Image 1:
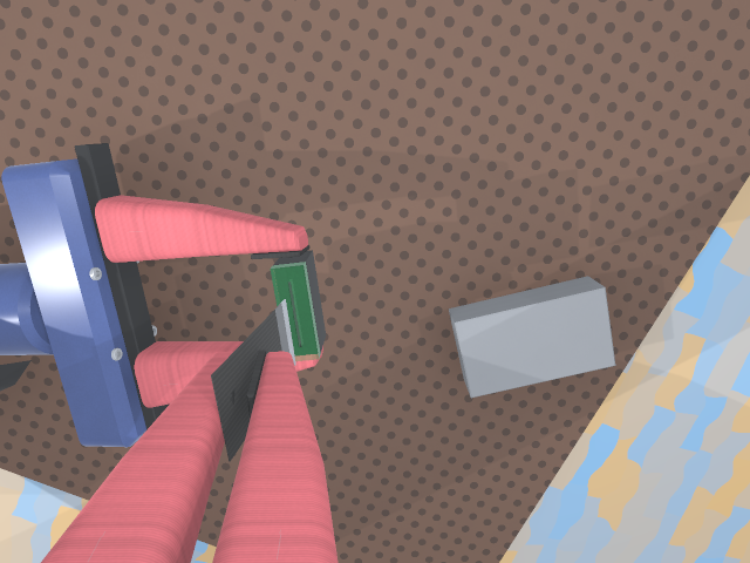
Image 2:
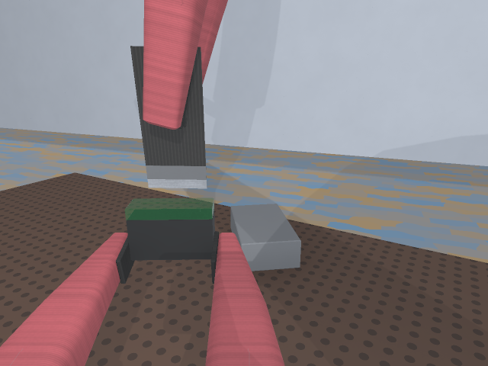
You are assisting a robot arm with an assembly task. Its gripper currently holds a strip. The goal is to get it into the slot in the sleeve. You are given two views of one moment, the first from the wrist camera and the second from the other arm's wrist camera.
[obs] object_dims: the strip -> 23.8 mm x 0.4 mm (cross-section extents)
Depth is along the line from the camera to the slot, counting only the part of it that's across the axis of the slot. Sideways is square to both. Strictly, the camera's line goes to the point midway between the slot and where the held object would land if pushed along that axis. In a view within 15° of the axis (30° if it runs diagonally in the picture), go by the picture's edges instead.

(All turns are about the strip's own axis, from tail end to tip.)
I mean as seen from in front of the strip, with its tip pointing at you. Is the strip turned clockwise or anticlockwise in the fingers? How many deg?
6° clockwise
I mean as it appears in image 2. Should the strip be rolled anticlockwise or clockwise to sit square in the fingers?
clockwise
